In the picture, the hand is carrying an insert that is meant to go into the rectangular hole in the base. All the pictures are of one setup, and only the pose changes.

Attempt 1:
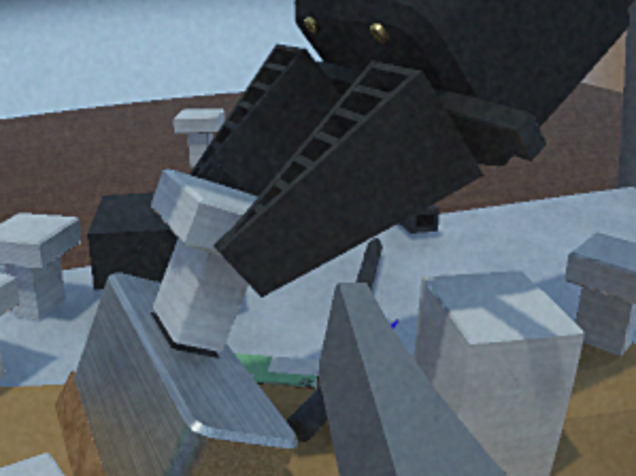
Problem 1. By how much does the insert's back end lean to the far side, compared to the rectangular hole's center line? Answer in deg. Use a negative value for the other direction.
0
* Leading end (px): (186,328)
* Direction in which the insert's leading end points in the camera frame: [-0.33, 0.90, 0.27]

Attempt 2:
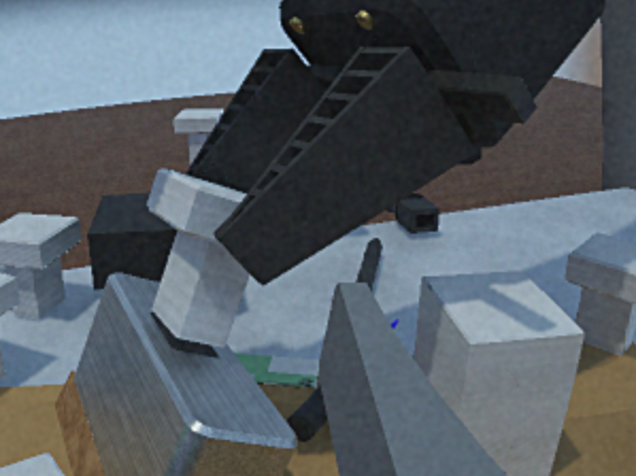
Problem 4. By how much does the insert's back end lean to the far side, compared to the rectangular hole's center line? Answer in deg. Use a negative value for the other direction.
+5
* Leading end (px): (187,327)
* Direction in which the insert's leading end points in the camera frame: [-0.30, 0.94, 0.18]

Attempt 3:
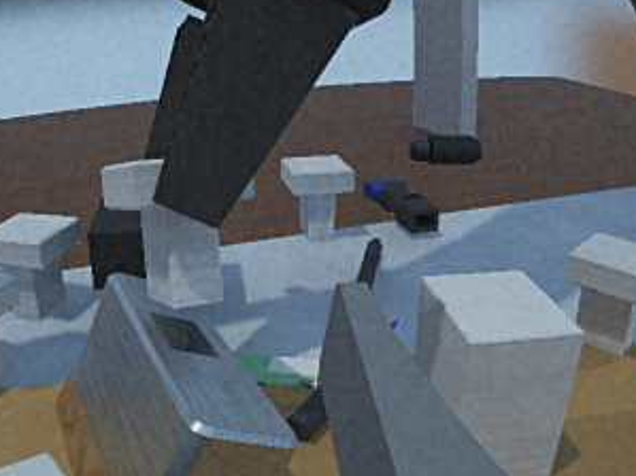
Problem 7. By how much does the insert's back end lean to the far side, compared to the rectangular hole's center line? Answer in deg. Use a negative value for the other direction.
+6
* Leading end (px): (184,298)
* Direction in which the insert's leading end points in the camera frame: [0.09, 0.99, 0.13]
